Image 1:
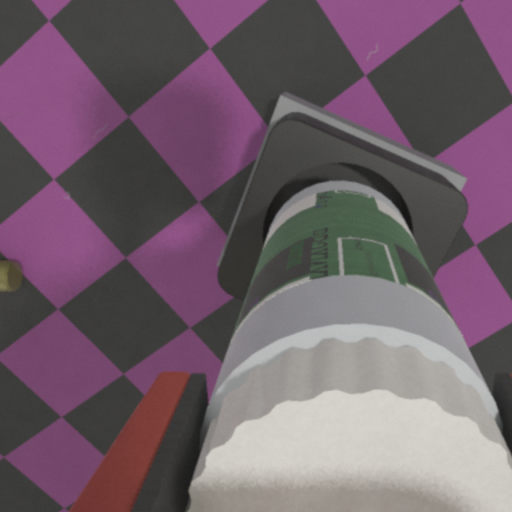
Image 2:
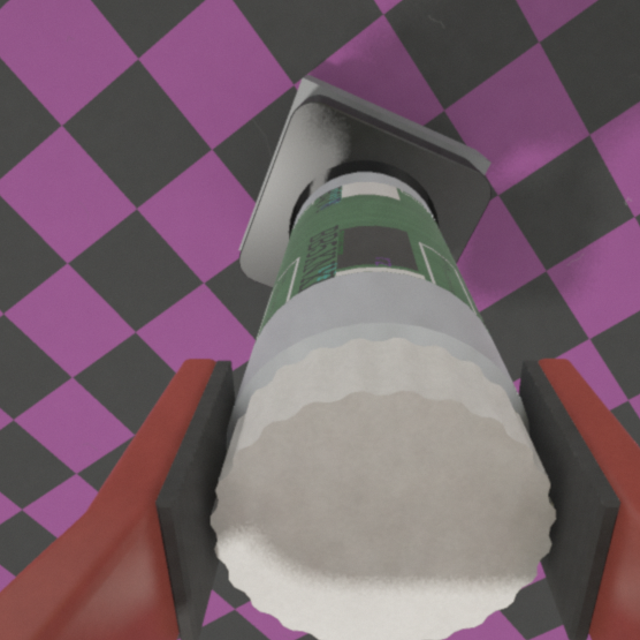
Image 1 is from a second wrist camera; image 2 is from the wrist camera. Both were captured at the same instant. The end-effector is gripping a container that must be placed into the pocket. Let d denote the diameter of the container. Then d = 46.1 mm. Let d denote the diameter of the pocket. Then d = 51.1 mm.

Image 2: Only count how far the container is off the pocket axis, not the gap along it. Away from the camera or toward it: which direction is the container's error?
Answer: Toward the camera.
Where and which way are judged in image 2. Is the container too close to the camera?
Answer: Yes.
